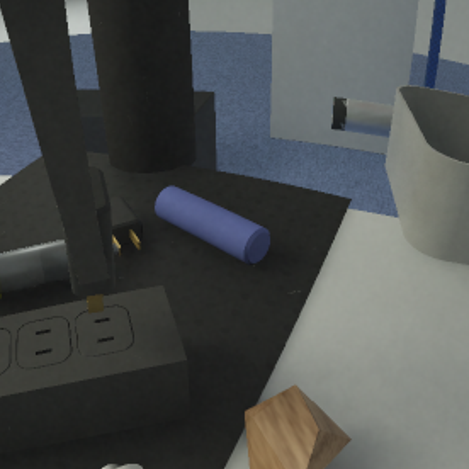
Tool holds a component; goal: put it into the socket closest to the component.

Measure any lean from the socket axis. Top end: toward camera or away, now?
toward
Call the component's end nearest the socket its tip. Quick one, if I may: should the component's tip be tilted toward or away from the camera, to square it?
Toward
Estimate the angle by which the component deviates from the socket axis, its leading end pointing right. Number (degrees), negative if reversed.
-4
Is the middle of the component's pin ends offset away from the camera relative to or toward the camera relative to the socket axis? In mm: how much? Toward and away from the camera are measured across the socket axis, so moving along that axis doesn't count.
Away, 2.0 mm
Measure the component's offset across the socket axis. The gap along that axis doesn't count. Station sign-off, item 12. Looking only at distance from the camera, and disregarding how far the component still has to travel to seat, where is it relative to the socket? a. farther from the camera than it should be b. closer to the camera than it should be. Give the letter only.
a
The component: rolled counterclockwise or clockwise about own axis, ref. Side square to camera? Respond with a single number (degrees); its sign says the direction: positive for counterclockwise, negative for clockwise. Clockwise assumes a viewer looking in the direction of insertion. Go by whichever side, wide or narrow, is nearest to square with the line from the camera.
+2
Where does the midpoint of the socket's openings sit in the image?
(103,329)
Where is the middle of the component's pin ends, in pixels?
(94,300)
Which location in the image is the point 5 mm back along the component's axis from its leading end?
(93,292)
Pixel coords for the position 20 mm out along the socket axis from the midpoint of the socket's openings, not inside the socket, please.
(96,294)
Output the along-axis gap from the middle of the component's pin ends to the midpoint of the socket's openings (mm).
15.3 mm
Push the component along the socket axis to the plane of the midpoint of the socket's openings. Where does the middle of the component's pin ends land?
(99,327)
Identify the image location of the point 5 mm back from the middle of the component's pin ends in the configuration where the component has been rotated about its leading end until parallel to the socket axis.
(92,291)
